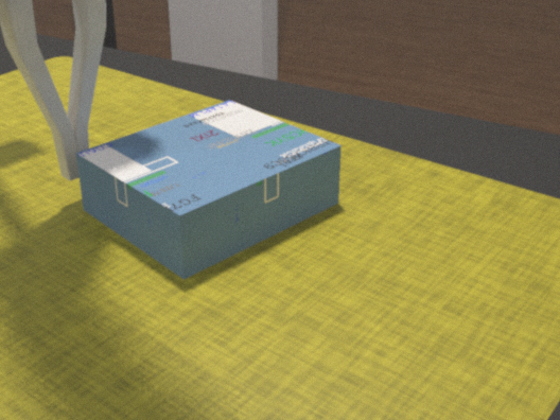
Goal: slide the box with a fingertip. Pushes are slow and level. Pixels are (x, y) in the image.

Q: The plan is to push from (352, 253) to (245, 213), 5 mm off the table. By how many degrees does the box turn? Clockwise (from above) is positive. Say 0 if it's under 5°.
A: 0
